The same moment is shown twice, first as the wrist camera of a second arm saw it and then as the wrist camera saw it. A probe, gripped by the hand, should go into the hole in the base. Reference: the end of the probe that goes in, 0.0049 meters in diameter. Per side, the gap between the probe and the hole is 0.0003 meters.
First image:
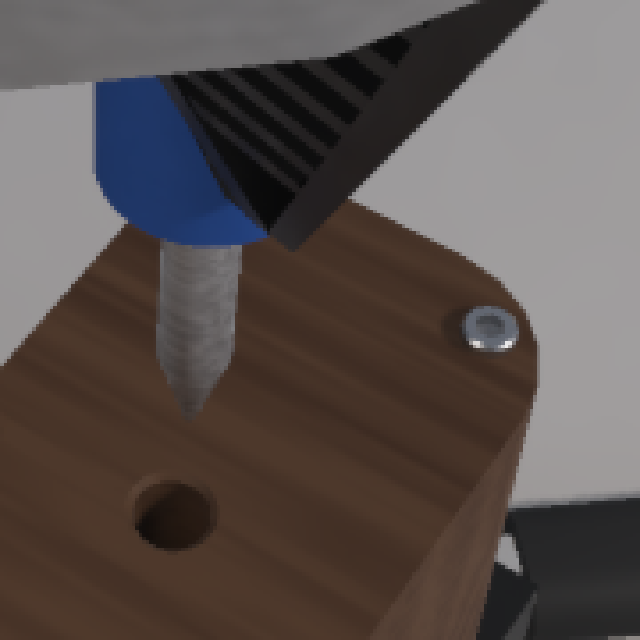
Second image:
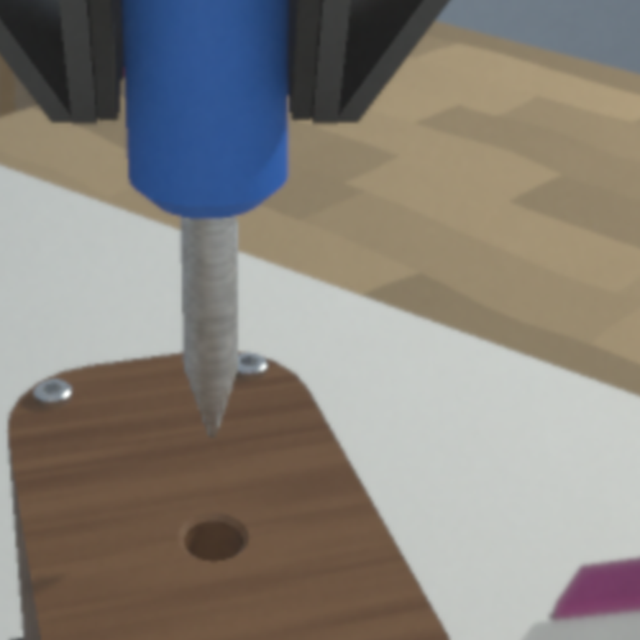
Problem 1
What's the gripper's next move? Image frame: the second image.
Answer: Tilt the probe's top 2° toward the viewer, pivoting on its leading end. Shift the probe 2 mm toward the viewer. Then push it straight in.
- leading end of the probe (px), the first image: [189, 416]
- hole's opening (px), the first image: [171, 511]
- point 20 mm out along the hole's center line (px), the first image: [175, 347]
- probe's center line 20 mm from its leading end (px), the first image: [202, 223]
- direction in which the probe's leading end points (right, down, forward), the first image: [0.05, 0.67, 0.74]
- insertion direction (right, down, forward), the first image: [0.07, 0.64, 0.77]
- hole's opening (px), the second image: [213, 536]
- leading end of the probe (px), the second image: [212, 435]
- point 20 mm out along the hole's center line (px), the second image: [214, 353]
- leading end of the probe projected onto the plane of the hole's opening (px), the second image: [212, 525]
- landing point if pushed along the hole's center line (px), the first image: [186, 497]
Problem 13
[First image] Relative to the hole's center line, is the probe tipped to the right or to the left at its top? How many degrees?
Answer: right, 1°
